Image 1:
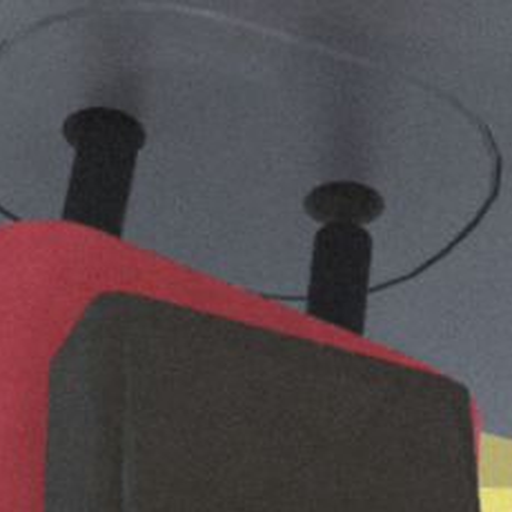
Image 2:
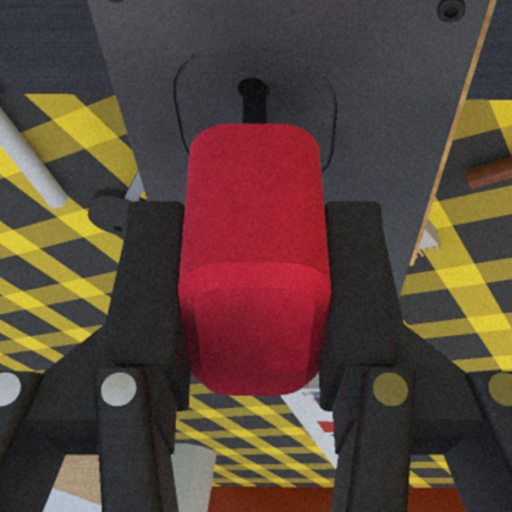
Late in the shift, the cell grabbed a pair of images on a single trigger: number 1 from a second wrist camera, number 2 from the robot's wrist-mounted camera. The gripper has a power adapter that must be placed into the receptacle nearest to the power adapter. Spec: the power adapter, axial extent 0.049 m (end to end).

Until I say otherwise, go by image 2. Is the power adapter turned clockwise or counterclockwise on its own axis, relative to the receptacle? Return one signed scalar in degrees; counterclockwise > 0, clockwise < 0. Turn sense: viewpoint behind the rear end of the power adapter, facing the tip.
-2
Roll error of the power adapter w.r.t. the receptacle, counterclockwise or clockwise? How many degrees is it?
2° clockwise
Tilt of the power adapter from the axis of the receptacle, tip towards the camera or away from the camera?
Away
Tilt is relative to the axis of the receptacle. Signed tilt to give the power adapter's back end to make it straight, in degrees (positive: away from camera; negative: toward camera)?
+8°
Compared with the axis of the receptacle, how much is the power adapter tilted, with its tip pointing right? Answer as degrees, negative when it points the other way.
-7
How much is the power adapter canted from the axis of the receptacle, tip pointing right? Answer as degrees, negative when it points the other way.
-7
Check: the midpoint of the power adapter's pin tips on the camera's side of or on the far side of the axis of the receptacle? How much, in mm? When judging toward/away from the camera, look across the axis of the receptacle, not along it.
0 mm
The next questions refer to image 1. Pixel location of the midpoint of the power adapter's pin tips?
(229, 188)
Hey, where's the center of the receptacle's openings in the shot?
(226, 169)
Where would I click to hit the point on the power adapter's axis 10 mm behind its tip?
(212, 292)
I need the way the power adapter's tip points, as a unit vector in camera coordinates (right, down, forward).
[0.13, -0.85, 0.51]
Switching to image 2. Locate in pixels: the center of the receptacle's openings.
(255, 125)
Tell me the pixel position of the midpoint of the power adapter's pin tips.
(254, 132)
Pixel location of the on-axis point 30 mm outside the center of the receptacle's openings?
(231, 254)
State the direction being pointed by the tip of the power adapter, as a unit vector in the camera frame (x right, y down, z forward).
[0.00, -0.81, 0.59]
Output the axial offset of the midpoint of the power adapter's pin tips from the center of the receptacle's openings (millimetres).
2
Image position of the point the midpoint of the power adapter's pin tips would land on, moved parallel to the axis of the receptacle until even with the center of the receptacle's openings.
(255, 126)
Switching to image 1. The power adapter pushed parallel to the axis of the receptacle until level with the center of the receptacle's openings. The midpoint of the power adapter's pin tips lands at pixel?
(230, 171)
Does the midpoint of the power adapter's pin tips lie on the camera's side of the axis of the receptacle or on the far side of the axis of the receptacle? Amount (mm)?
0 mm
